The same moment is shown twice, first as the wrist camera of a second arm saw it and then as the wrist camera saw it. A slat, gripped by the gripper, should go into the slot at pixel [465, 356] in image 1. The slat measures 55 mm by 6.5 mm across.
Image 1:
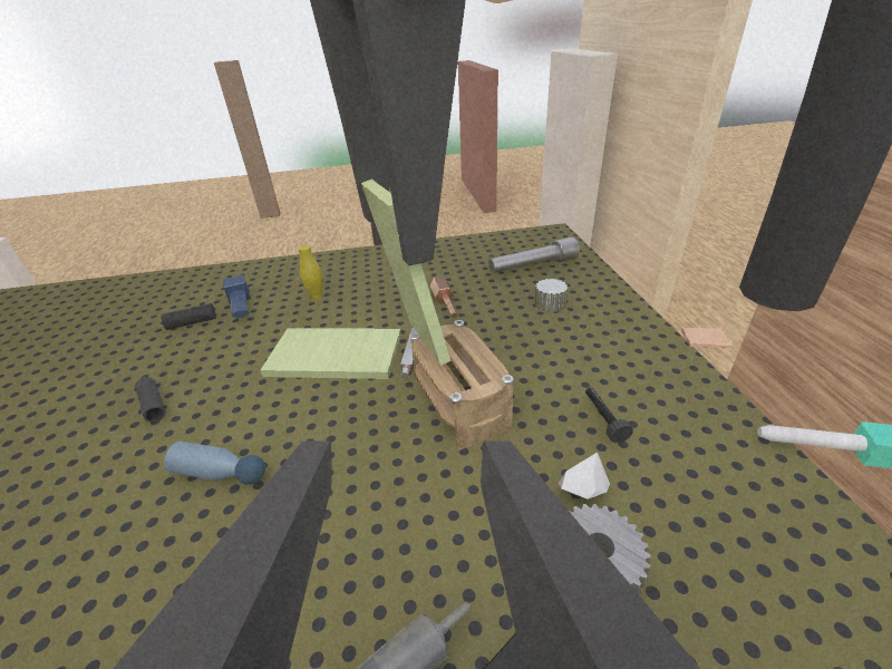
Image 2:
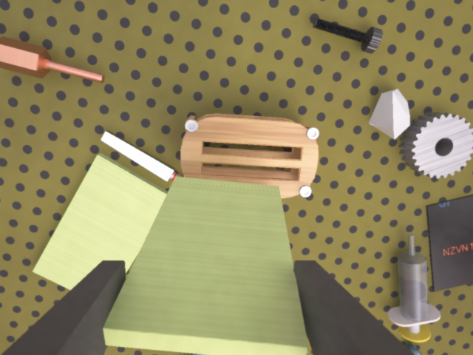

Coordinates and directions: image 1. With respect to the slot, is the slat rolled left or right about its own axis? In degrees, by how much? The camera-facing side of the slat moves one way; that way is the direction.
left, 1°
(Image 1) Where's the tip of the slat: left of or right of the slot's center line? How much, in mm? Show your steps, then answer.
Tip at x=429, y=340, slot at x=465, y=356
Gap along the axis ≈ 9.9 mm
Pushed straight in, it lands at x=430, y=353
Its miss has a component of 34.3 px left
Scale that way ≈ 1.57 px/mm
Offset = 34.3 / 1.57 = 21.8 mm
Answer: left, 21.8 mm
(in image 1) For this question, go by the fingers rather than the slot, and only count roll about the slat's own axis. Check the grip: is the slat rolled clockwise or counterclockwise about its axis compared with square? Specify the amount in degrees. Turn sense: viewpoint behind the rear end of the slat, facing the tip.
clockwise, 2°
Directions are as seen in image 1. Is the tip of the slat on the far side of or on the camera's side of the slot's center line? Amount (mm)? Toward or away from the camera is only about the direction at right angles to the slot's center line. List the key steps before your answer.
Image 1: tip at x=429, y=340, slot at x=465, y=356
Image 2: tip at x=226, y=186, slot at x=252, y=151
Let g be the gap along the axis, d the offset away from image 1's camera, and s the offset to the right in image 1
s ≈ -21.8 mm
In image 1 it looks 10.4 mm out along the axis: 0.78 g + 0.62 d + 0.03 s = 10.4
In image 2 it looks 10.1 mm out along the axis: 0.21 g - 0.8 d - 0.57 s = 10.1
Solving: g = 9.8 mm, d = 5.5 mm
Answer: far side, 5.5 mm
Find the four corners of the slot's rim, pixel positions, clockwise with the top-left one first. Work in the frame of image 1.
x=442, y=335, x=451, y=332, x=491, y=380, x=480, y=384
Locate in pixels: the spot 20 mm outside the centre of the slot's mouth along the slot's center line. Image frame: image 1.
x=464, y=330
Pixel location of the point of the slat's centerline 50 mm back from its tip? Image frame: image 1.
x=406, y=271
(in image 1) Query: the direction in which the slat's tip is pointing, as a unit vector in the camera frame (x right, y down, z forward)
[0.25, 0.79, 0.56]
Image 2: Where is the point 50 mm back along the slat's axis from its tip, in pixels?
x=219, y=242
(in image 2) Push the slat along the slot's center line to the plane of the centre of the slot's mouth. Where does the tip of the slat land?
x=226, y=181
